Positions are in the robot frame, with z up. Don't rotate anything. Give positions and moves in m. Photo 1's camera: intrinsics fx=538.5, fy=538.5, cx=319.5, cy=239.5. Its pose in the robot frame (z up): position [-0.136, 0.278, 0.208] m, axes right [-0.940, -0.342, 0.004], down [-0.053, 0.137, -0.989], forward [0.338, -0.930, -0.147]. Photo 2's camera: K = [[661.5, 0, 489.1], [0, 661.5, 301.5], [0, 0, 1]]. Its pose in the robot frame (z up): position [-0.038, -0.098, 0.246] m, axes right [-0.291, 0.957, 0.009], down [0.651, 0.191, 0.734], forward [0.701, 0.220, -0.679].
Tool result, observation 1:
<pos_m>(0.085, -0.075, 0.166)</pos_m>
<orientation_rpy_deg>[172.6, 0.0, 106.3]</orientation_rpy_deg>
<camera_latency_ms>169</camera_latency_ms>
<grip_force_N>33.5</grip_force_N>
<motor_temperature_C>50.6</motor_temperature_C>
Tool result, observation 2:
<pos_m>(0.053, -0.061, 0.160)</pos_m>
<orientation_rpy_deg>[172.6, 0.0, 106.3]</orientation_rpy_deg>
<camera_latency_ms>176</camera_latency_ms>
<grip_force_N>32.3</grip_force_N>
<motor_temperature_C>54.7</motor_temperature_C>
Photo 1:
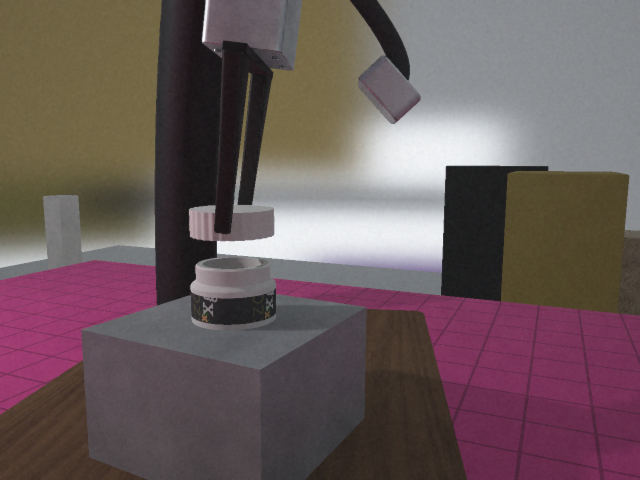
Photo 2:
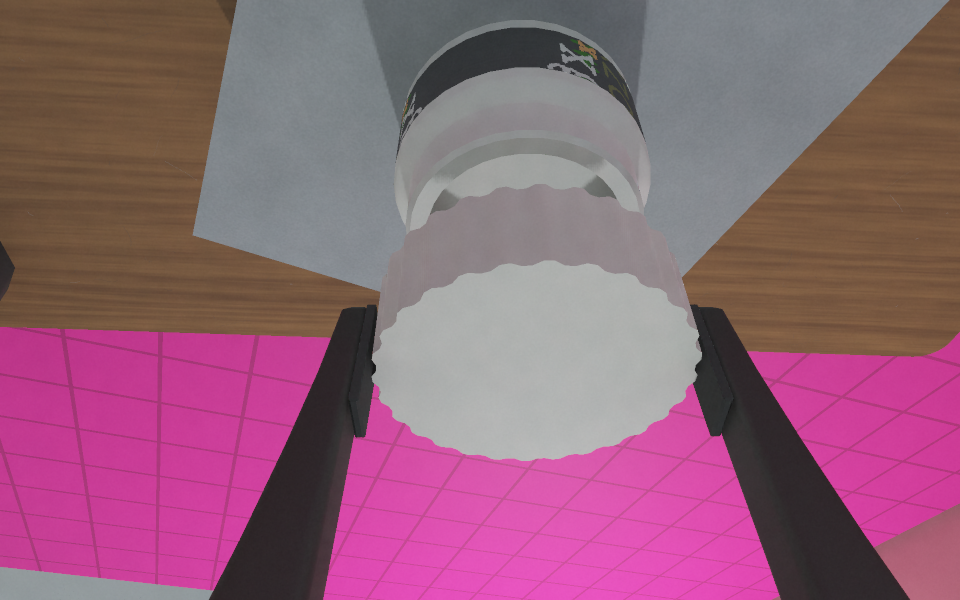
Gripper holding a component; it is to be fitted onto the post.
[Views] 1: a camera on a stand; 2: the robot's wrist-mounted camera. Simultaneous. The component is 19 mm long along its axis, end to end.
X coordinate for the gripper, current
0.053
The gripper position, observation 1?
(0.085, -0.075, 0.166)
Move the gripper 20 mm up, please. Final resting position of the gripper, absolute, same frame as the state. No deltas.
(0.053, -0.061, 0.180)
